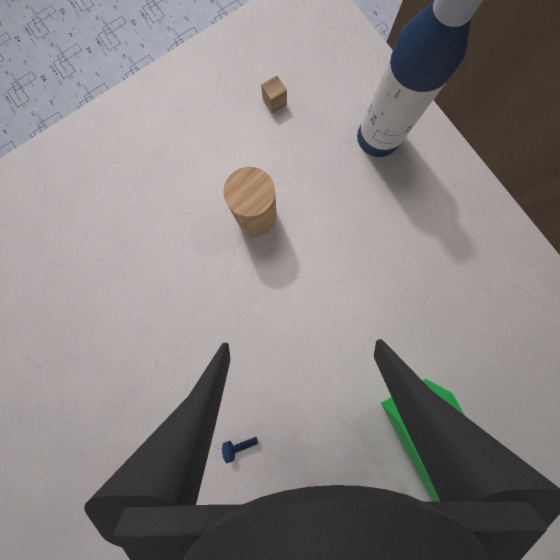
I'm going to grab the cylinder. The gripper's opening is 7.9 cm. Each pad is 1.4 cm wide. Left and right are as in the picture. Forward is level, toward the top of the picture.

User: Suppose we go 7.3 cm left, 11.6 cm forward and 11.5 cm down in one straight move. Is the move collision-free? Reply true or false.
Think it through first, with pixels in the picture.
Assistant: Path of the gripper's tip: (302, 349) to (223, 216)
Height above the table: 15.1 cm to 3.7 cm
After 16.2 cm, a finger hits the cylinder at (266, 215).
Answer: false
